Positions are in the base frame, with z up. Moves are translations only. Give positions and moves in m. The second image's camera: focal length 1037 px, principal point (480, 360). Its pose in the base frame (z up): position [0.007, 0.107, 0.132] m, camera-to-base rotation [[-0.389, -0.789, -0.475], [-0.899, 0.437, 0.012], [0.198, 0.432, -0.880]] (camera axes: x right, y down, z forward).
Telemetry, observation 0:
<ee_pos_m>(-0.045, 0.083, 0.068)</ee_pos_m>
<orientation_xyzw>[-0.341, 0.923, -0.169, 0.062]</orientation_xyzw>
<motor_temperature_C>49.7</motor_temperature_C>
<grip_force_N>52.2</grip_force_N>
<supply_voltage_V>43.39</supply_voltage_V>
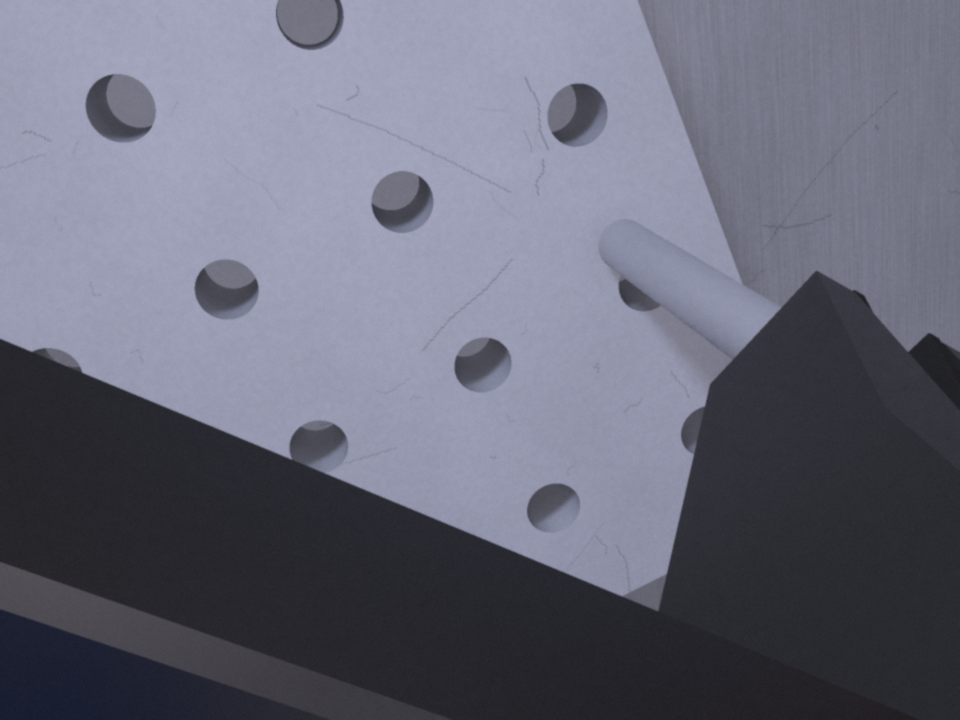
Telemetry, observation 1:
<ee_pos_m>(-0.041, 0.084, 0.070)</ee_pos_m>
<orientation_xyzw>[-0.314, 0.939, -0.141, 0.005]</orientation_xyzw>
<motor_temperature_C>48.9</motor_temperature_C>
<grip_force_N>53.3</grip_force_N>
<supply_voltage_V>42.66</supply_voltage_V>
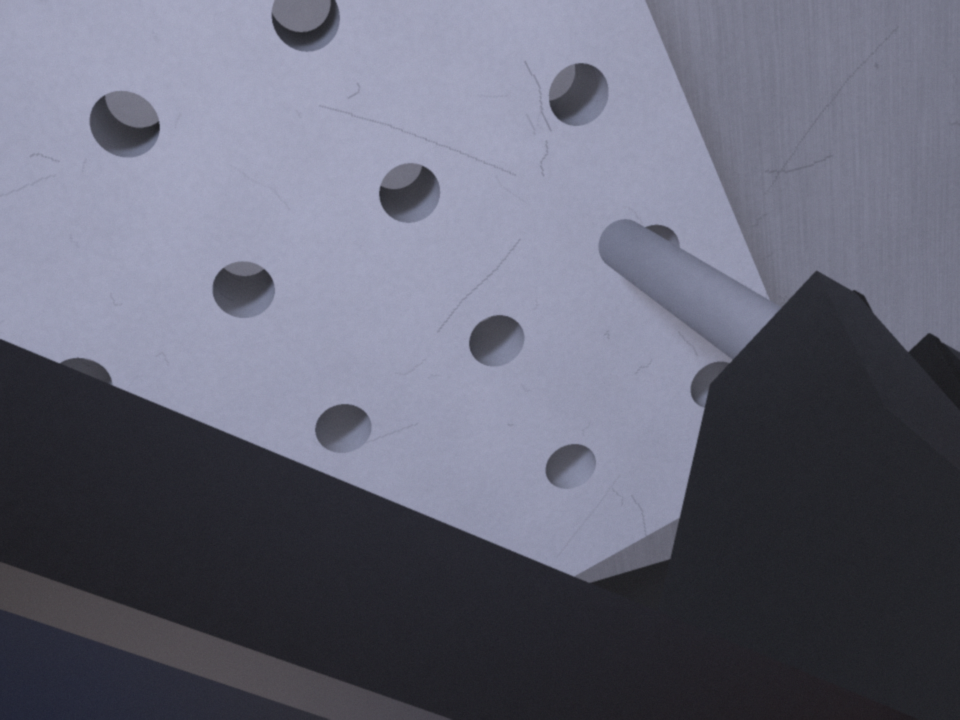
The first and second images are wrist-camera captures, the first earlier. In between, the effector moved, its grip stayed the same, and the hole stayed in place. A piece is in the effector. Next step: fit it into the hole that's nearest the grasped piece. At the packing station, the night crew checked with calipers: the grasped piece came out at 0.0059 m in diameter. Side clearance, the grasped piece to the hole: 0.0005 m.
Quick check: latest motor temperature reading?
48.9 C

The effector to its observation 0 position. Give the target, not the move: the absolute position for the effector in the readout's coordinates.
(-0.045, 0.083, 0.068)
